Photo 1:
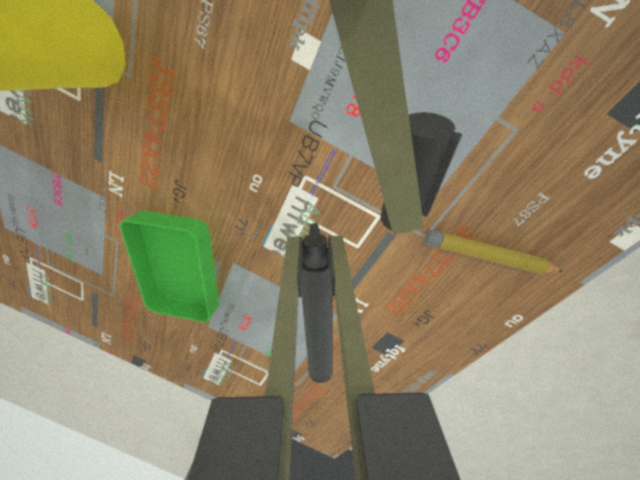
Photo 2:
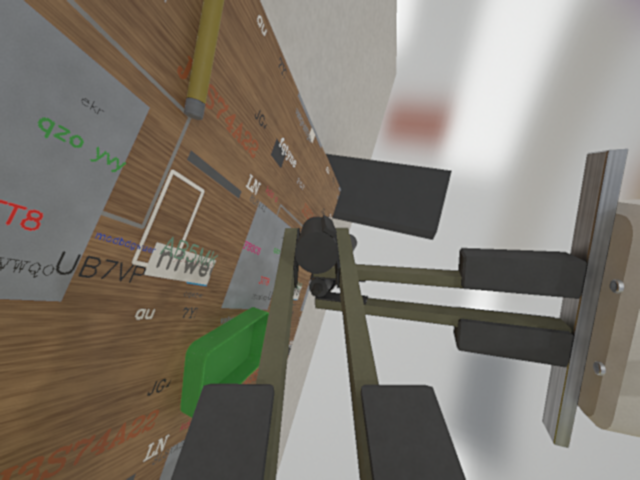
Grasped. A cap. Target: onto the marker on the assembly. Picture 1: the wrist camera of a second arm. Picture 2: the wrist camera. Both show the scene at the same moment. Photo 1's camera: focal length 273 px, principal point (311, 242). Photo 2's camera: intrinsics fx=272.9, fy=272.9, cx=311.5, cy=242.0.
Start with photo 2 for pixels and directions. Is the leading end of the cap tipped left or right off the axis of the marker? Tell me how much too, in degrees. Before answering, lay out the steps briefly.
Leading end at (316, 231)
30 mm back along its center line: (316, 246)
If it were straight, that would be at (296, 246)
The difference has a component of 19.5 px right
At about 2.45 px/mm, that's 19.5 / 2.45 = 8.0 mm
Its tail end leans asin(8.0 / 30) = 15° that way, so its leading end points left
=> left, 15°
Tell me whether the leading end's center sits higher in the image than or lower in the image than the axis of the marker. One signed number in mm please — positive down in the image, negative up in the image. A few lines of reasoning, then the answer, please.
Leading end at (316, 231), marker at (314, 293)
Gap along the axis ≈ 3.6 mm
Pushed straight on, it lands at (318, 230)
Its miss has a component of 63.7 px up in the image
Scale that way ≈ 1.82 px/mm
Offset = 63.7 / 1.82 = 35.0 mm
=> -35.0
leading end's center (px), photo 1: (398, 219)
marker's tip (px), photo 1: (314, 225)
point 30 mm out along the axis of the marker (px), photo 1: (311, 156)
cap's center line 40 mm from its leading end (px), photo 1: (427, 126)
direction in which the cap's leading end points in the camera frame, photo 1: [0.04, 0.62, 0.78]
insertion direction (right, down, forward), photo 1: [0.04, 0.81, 0.59]
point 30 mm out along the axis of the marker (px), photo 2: (295, 321)
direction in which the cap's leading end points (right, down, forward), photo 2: [0.02, -0.23, 0.97]
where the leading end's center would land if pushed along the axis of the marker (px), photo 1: (397, 226)
